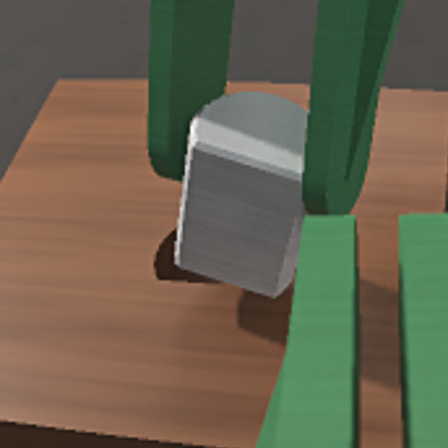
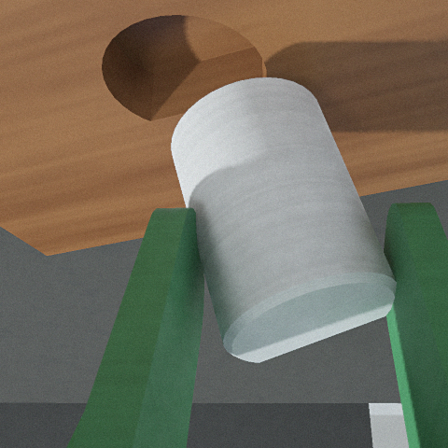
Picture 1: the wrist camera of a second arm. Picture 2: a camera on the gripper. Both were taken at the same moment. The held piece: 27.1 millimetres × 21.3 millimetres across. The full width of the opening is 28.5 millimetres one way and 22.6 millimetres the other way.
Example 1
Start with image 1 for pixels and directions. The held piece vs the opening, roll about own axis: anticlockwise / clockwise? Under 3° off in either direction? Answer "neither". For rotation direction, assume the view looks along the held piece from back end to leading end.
clockwise
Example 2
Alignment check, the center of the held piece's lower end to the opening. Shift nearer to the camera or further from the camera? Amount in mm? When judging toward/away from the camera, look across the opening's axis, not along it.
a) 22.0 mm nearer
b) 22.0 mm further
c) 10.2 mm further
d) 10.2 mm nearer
c
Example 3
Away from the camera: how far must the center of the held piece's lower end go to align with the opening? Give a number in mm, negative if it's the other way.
+10.2
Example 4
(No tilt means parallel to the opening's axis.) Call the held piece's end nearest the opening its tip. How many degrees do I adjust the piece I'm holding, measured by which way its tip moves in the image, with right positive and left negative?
13.5°
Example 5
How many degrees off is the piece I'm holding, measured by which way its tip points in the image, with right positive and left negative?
-13.5°
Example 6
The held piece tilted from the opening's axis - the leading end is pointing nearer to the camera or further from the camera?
further
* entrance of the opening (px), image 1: [212, 256]
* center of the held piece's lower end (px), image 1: [235, 259]
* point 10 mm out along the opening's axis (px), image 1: [206, 227]
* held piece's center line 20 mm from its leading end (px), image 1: [247, 199]
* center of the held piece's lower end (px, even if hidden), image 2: [246, 132]
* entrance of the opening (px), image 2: [185, 78]
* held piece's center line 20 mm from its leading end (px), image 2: [278, 224]
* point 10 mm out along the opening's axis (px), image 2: [183, 125]
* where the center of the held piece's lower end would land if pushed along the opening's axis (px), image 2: [245, 95]
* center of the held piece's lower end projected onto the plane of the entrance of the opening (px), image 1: [239, 283]
